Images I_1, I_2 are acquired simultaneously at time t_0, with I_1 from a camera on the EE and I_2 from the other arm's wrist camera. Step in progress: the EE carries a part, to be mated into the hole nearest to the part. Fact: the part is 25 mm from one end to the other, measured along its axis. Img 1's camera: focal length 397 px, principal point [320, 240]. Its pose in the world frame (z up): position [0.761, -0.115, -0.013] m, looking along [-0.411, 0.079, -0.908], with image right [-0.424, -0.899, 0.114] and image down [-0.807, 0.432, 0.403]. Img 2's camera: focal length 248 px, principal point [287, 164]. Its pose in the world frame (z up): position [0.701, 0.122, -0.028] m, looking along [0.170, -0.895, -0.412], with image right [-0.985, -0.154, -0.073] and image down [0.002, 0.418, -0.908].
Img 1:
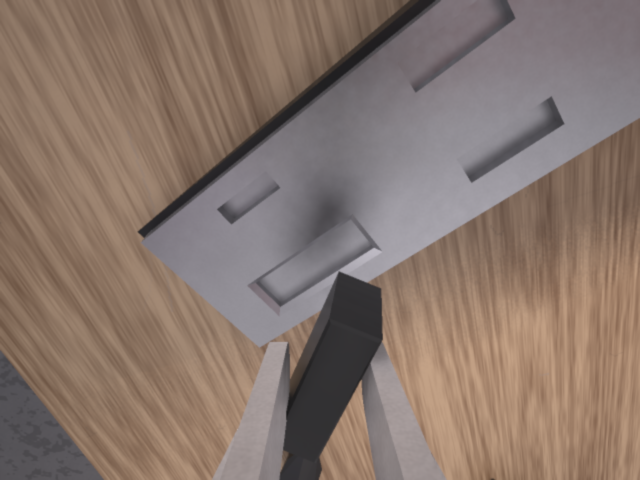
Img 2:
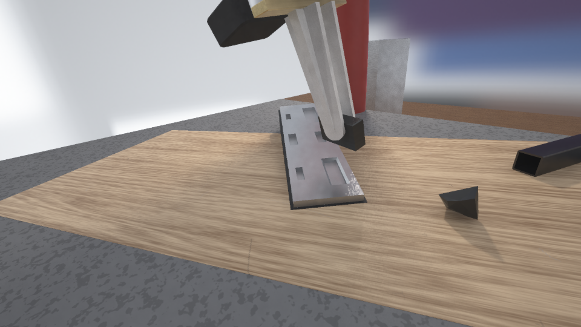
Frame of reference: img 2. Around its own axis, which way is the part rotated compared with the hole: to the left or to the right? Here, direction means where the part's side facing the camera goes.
Right

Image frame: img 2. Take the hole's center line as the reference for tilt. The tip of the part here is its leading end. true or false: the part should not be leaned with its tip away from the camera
true

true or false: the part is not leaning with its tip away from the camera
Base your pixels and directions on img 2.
false

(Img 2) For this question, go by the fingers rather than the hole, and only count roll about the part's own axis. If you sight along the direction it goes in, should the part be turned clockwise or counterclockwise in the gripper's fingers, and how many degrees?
Counterclockwise, 21 degrees

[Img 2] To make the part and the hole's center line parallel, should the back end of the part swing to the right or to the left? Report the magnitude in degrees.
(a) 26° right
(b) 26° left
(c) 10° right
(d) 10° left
c

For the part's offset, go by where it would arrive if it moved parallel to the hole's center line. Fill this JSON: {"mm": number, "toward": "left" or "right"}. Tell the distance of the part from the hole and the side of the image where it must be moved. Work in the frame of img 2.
{"mm": 7, "toward": "left"}

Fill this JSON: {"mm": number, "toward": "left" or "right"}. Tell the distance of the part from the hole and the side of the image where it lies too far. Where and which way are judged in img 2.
{"mm": 7, "toward": "right"}

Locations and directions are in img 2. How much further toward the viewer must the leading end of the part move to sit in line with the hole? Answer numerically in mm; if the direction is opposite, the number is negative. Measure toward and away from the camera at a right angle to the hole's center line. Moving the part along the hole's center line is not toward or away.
4

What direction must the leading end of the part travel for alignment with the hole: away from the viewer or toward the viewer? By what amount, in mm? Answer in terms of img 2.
4 mm toward
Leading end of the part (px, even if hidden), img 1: [332, 336]
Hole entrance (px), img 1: [313, 269]
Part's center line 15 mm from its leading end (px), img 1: [326, 369]
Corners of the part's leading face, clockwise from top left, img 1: [340, 273], [377, 288], [325, 391], [292, 378]
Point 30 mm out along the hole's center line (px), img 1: [311, 327]
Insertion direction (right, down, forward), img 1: [0.00, -0.49, 0.87]
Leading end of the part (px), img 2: [342, 142]
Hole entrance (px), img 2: [334, 170]
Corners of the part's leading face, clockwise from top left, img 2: [323, 139], [331, 134], [364, 145], [355, 151]
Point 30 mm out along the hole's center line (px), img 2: [335, 142]
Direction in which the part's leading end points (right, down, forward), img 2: [0.25, 0.80, 0.55]
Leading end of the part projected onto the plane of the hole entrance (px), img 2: [341, 168]
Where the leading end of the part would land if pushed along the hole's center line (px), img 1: [330, 280]

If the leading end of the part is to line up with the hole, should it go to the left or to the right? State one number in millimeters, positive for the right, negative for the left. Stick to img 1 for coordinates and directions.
-6

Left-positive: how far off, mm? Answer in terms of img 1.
-6 mm
